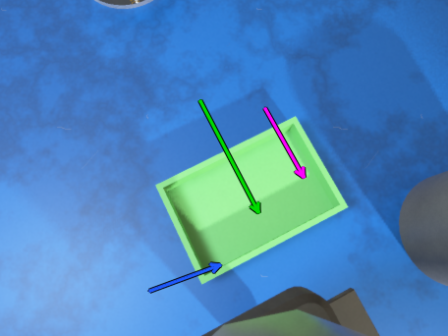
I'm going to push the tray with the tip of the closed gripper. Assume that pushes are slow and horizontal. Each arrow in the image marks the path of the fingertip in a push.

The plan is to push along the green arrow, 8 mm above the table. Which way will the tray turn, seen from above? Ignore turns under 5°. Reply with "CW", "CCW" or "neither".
neither
